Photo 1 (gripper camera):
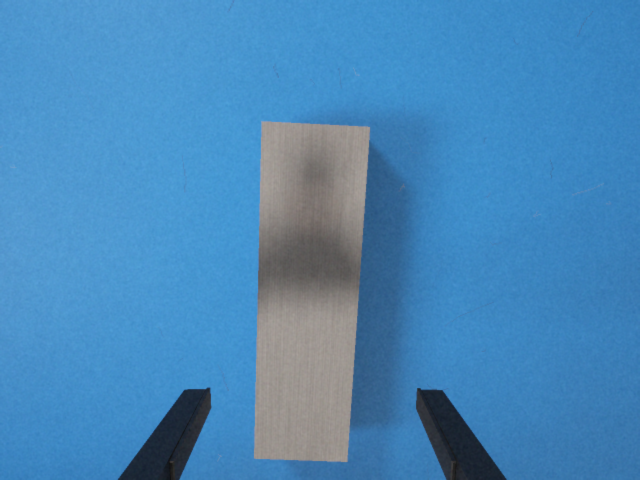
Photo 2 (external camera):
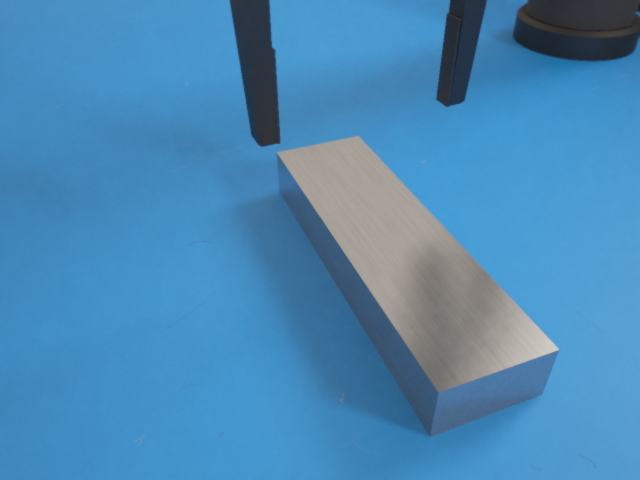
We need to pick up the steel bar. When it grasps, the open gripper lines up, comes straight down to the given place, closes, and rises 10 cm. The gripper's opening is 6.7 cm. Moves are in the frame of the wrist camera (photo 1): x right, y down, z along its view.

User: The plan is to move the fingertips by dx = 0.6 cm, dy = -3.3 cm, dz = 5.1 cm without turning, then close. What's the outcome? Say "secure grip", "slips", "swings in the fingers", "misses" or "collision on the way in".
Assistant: secure grip

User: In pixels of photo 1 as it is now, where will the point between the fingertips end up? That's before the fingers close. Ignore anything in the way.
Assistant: (328, 279)
